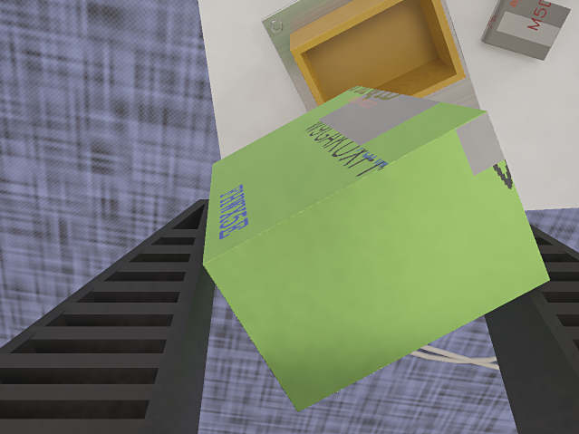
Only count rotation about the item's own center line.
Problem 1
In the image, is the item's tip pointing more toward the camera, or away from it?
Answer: Away
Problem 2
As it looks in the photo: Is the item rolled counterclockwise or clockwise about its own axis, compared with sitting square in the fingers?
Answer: Counterclockwise
